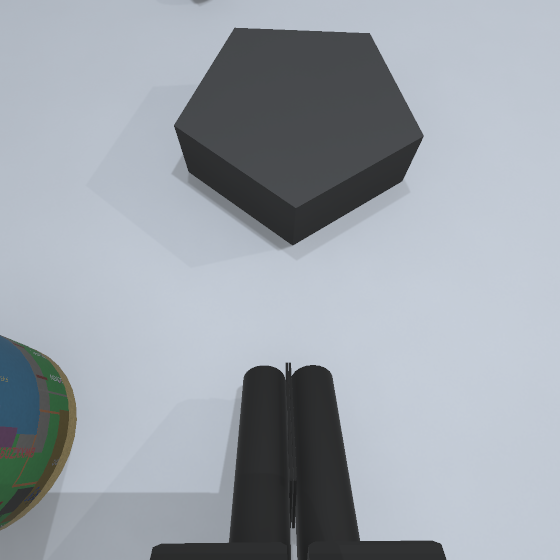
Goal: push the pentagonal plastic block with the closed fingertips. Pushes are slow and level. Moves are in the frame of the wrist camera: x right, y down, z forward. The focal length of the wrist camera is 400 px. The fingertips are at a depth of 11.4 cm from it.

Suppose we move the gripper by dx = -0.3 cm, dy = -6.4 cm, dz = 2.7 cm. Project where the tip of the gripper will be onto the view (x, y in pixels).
(276, 184)

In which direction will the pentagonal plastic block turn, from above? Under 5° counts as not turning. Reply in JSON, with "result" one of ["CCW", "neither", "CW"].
{"result": "neither"}

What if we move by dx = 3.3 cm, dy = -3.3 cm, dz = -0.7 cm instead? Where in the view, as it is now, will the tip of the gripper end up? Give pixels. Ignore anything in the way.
(409, 271)

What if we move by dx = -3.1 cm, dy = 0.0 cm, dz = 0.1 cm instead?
(178, 387)
